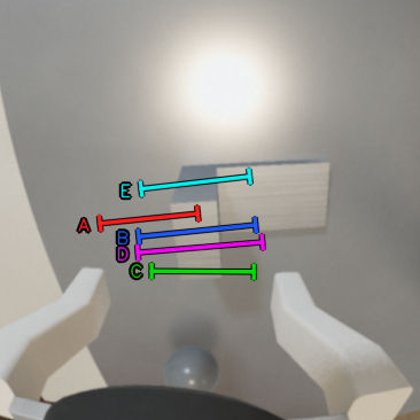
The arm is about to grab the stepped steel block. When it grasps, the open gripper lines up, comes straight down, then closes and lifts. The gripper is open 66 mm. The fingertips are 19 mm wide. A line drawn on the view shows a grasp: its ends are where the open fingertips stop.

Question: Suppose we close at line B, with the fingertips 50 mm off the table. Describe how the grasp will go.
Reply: It's held firmly, and lifts cleanly.
